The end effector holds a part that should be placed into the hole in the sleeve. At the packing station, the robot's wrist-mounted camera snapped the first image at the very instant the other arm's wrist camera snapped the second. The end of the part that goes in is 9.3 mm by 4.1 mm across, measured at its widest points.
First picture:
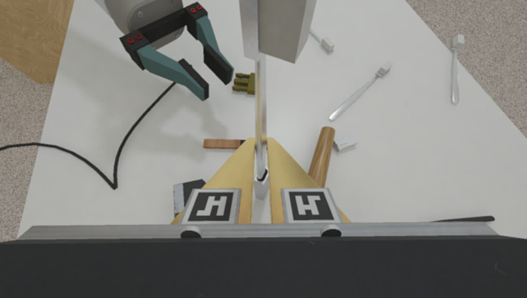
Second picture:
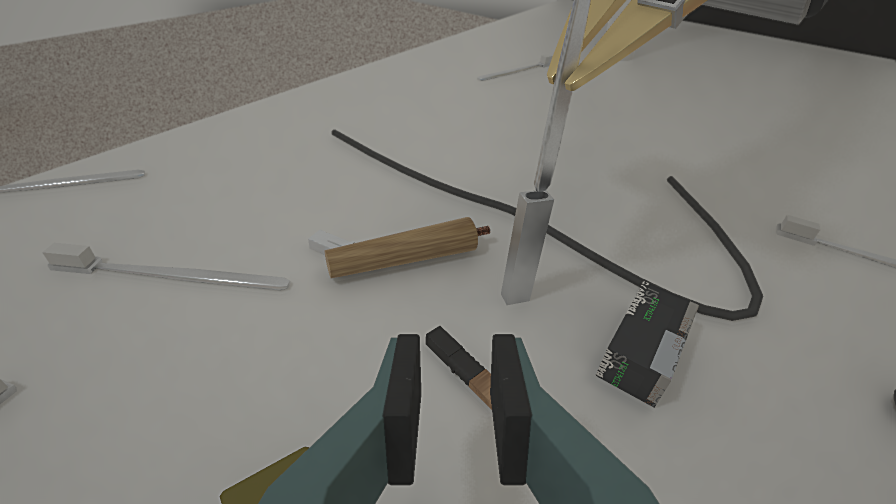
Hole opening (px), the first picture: (262, 174)
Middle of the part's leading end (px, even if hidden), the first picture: (261, 174)
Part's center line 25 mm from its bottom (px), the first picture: (261, 164)
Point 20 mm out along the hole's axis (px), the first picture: (262, 166)
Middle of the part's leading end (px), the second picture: (541, 190)
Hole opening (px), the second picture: (536, 195)
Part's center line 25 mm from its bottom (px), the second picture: (551, 143)
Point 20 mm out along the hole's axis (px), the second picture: (544, 159)
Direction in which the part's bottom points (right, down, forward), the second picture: [-0.06, 0.78, 0.63]
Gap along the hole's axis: 3.2 mm
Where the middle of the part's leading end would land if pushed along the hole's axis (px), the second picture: (539, 195)
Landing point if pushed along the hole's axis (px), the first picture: (261, 176)
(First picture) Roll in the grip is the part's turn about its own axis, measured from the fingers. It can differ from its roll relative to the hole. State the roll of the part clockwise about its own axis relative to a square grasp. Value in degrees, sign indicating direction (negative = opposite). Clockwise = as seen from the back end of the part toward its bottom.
25
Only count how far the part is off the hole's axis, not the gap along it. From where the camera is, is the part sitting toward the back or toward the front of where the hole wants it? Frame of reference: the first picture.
front
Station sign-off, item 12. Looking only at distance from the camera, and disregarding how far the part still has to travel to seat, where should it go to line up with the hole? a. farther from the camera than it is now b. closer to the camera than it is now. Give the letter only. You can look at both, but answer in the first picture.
a
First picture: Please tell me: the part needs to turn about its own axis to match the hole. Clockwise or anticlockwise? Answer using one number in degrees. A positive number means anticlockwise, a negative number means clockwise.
-1
